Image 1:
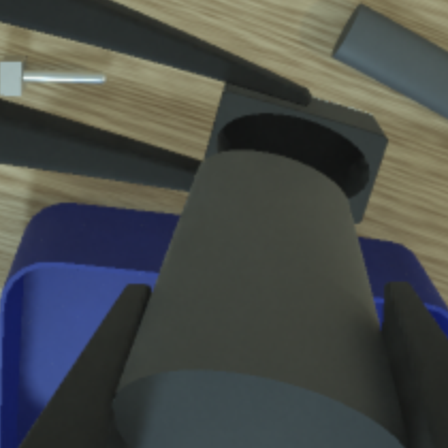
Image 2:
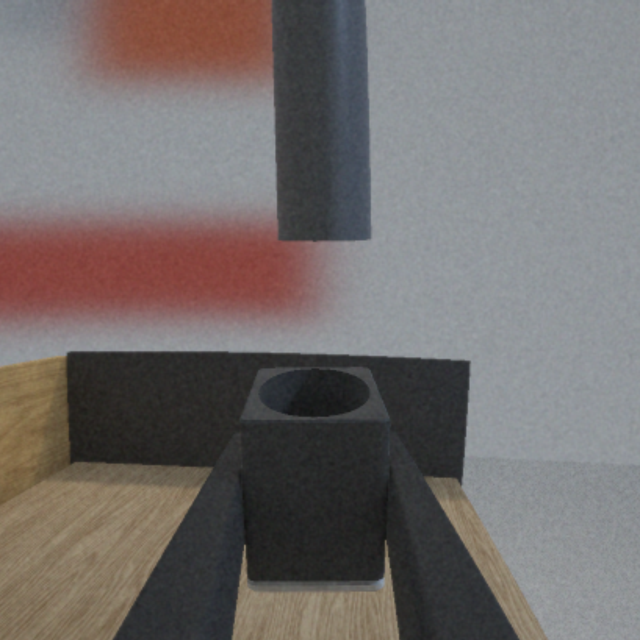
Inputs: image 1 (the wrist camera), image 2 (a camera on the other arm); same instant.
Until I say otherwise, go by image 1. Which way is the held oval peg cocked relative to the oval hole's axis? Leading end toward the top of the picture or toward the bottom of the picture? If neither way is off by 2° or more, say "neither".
neither

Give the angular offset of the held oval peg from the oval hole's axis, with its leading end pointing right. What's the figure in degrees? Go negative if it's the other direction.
1

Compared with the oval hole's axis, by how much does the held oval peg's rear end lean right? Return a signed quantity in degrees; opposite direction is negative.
-1

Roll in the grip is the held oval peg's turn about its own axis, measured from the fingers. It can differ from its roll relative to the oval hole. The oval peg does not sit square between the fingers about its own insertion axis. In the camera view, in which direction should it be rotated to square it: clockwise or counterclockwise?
Counterclockwise

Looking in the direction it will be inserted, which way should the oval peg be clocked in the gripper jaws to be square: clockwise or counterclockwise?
Counterclockwise

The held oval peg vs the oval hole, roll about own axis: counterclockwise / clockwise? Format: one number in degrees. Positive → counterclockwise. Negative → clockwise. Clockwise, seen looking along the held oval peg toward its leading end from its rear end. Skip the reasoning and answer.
-1

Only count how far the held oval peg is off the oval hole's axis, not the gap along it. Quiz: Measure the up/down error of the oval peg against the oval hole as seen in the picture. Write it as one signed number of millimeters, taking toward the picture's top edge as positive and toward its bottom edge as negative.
-0.7 mm

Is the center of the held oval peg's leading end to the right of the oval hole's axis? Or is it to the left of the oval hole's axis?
Left

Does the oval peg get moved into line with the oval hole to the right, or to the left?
right

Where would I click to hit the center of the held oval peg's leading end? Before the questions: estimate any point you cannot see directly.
[273, 191]

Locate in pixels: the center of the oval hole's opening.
[293, 158]

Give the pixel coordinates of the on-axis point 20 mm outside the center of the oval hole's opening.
[296, 180]

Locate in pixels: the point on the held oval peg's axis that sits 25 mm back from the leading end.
[272, 227]

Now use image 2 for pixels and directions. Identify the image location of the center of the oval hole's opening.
[314, 389]

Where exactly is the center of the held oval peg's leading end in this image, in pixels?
[324, 238]

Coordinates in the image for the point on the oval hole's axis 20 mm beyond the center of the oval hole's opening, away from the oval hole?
[312, 273]

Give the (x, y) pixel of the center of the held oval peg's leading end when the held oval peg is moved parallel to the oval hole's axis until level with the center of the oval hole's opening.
[326, 395]

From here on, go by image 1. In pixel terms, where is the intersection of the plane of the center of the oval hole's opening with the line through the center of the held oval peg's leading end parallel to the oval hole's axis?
[272, 161]
